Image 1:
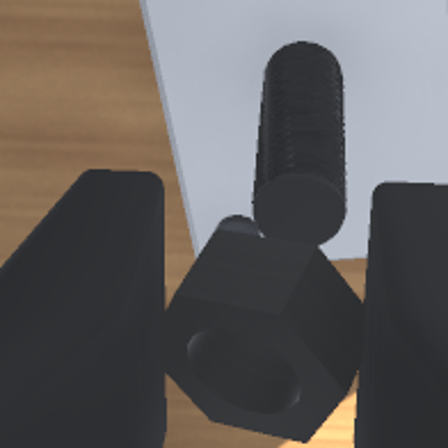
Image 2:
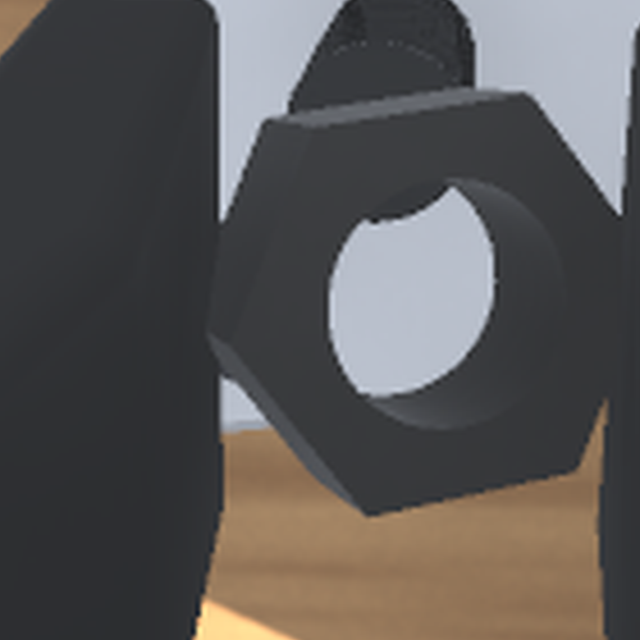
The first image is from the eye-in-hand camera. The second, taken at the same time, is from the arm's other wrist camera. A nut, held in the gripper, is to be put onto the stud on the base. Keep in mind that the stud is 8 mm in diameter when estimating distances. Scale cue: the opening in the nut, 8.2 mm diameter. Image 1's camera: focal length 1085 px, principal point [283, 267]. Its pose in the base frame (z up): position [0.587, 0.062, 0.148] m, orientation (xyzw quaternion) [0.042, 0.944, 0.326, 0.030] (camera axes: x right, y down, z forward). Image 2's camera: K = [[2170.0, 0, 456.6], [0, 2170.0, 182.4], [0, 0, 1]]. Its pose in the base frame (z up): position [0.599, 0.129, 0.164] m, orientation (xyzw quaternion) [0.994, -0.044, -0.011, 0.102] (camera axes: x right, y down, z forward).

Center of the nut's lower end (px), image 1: [281, 301]
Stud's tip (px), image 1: [299, 213]
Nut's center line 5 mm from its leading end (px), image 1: [253, 352]
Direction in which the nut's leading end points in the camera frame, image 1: [0.37, -0.67, 0.65]
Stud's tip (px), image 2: [377, 133]
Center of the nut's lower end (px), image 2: [386, 280]
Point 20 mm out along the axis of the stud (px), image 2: [348, 244]
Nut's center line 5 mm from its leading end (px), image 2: [431, 297]
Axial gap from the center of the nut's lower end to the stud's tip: 14 mm
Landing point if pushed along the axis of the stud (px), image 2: [402, 195]
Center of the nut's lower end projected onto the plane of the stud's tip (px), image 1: [286, 187]
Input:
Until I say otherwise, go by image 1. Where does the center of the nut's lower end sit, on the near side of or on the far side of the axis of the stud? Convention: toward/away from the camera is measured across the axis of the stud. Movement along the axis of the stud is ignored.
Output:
Near side
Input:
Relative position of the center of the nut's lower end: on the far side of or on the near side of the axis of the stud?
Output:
Near side
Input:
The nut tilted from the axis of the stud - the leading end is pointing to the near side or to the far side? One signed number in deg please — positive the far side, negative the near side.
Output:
-8
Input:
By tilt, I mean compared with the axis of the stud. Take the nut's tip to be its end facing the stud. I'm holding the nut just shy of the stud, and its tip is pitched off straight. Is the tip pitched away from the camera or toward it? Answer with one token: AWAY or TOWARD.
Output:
TOWARD
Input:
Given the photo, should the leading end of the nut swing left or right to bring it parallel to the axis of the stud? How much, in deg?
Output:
Left, 20°
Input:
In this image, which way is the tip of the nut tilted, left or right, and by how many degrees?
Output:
Right, 20 degrees
